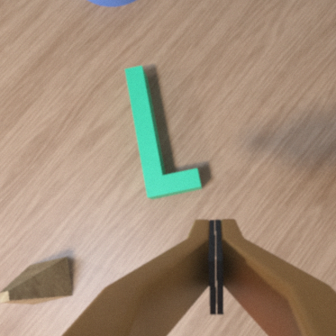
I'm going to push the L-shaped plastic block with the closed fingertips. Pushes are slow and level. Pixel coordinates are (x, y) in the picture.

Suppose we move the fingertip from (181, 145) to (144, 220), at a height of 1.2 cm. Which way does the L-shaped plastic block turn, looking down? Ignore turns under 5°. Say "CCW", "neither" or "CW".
CW
